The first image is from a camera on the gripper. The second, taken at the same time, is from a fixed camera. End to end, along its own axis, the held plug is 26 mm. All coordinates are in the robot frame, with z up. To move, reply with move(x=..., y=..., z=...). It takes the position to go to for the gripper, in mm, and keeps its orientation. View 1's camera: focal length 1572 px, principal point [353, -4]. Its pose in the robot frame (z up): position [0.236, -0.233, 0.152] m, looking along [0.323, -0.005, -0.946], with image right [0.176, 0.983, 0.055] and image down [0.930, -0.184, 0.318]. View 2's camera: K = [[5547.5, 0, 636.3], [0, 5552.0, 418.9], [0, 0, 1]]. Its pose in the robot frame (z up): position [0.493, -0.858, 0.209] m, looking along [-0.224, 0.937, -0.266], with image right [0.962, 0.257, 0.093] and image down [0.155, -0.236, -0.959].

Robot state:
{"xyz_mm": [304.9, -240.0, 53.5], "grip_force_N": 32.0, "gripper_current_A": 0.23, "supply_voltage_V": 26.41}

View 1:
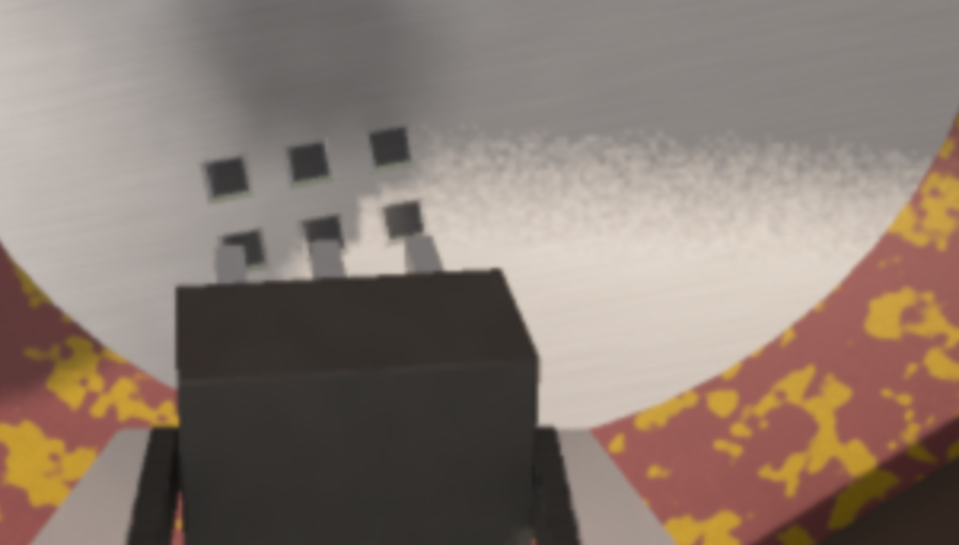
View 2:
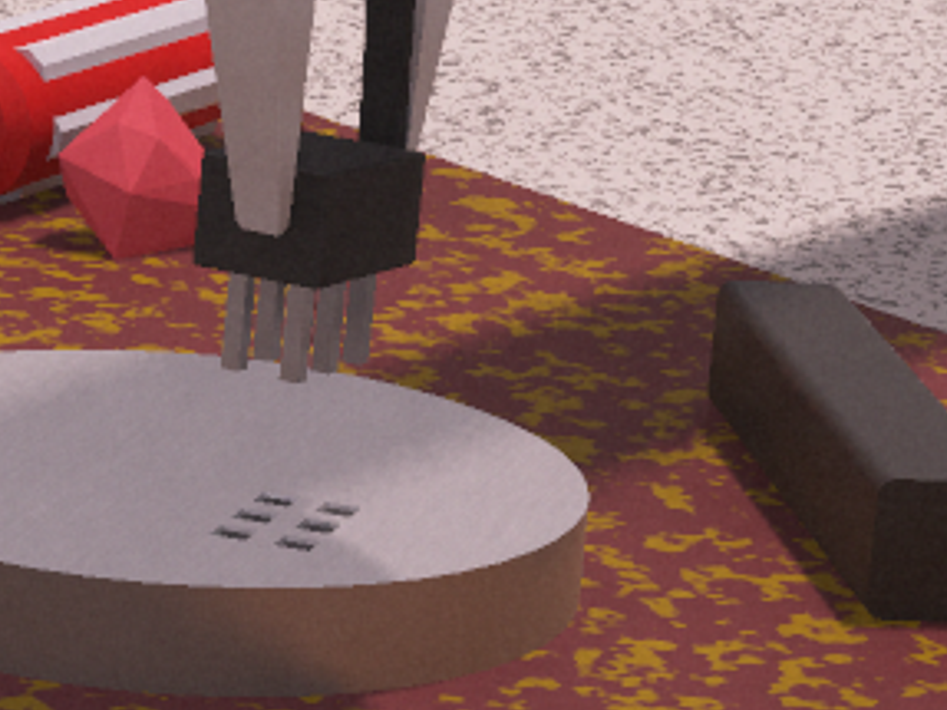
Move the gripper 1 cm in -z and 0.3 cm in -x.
move(x=301.9, y=-240.0, z=43.5)
